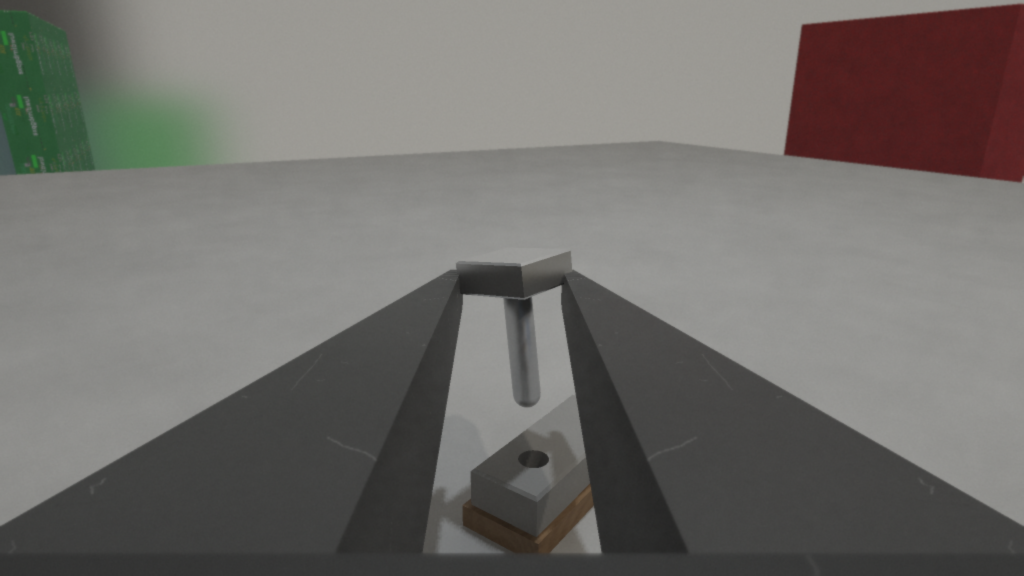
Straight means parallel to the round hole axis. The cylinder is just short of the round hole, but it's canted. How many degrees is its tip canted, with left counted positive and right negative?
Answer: -5.7°

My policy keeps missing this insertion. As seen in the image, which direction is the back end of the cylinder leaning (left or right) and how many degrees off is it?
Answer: Left, 5.7 degrees

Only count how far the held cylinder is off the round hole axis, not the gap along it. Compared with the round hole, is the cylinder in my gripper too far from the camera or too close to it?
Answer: It's too far from the camera.

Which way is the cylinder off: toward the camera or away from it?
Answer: Away from the camera, 7 mm.

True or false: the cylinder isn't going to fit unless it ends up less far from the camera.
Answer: True

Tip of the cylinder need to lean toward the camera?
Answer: No

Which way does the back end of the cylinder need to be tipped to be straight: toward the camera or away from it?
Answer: The back end needs to be tipped toward the camera.

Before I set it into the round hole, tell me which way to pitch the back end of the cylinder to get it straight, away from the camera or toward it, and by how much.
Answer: Toward the camera by 6.3°

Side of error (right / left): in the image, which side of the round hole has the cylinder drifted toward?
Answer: Left
